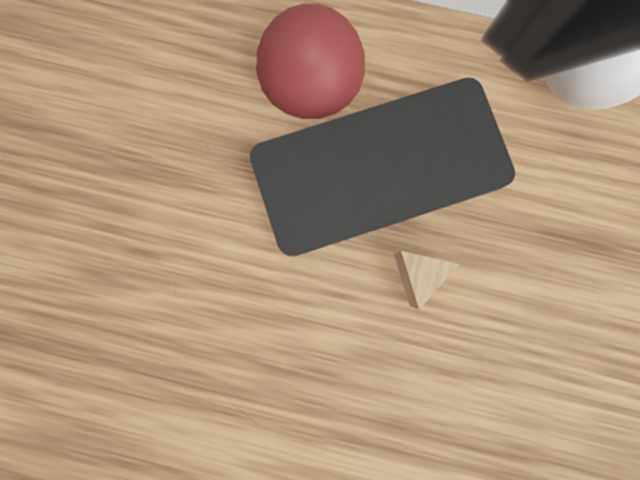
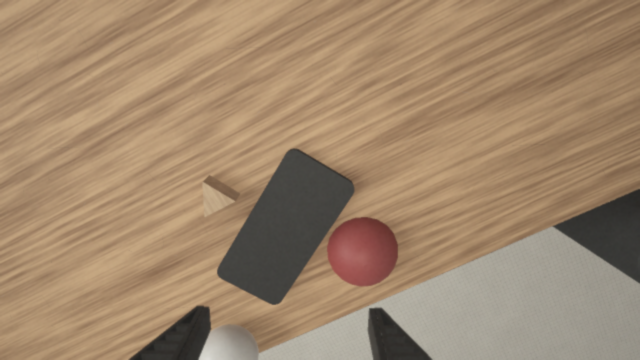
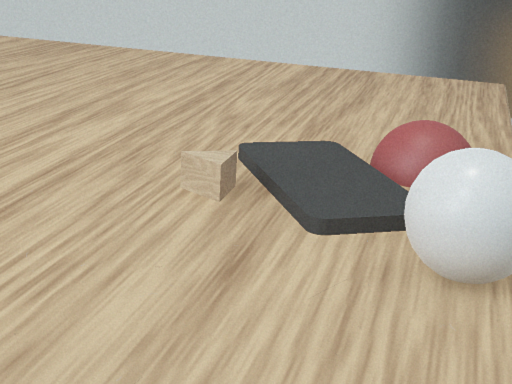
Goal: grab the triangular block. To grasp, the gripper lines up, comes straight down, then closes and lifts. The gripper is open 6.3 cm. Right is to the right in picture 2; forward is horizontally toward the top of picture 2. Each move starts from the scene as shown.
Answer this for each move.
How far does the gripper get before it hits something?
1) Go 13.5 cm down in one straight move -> All the way
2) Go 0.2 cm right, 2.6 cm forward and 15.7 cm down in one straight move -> All the way
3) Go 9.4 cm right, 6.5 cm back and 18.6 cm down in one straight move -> About 18.0 cm
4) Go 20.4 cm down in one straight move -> About 17.7 cm
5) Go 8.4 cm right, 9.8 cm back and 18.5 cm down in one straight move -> About 19.2 cm
